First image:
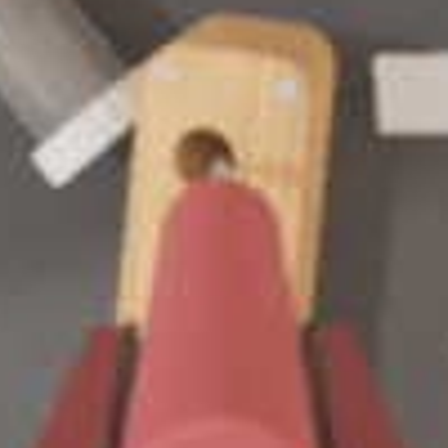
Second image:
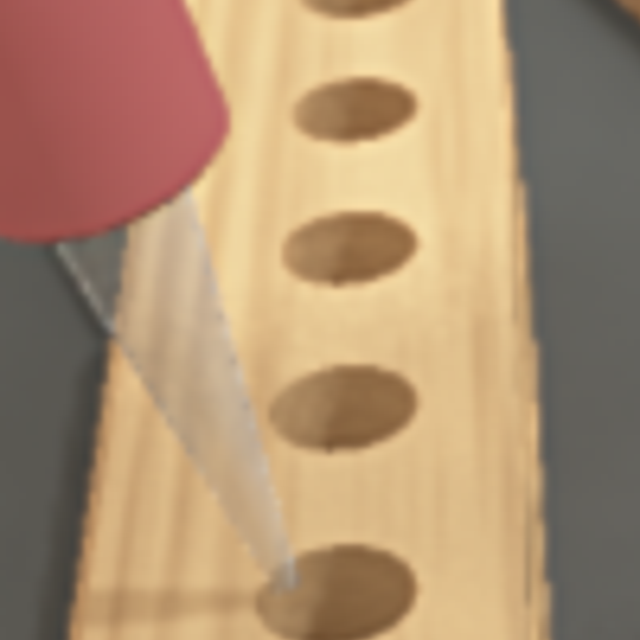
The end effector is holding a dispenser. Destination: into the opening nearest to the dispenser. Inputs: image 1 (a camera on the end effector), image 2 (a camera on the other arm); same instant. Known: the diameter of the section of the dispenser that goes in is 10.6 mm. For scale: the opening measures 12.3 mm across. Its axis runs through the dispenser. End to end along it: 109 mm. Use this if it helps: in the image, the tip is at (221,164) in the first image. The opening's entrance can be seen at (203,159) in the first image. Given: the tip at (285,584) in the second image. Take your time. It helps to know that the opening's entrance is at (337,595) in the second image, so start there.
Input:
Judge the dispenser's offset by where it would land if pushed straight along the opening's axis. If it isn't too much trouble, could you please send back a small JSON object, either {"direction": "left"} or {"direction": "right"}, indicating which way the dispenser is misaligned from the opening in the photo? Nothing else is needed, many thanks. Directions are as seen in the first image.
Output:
{"direction": "right"}
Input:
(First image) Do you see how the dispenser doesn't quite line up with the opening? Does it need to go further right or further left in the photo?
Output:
It needs to go further left.
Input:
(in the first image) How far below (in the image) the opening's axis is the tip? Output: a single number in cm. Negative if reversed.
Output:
0.04
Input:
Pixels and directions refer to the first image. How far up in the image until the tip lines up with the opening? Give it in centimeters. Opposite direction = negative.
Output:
0.04
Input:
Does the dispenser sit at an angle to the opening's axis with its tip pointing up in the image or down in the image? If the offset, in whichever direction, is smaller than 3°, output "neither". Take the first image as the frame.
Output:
neither
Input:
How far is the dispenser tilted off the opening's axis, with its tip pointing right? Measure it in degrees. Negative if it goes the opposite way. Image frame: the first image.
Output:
-11
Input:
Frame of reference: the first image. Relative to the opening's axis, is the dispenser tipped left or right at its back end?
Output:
right
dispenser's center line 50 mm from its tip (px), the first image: (220,265)
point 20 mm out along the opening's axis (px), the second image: (302,379)
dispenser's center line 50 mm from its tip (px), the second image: (32,10)
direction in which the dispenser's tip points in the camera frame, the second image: [0.23, 0.73, 0.64]
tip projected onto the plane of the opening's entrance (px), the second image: (288,598)
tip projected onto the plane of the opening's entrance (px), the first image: (222,162)
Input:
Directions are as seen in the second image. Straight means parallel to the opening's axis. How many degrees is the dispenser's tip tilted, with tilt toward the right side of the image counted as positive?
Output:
11°
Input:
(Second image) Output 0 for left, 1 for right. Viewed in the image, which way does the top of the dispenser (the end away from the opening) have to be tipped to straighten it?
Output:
1
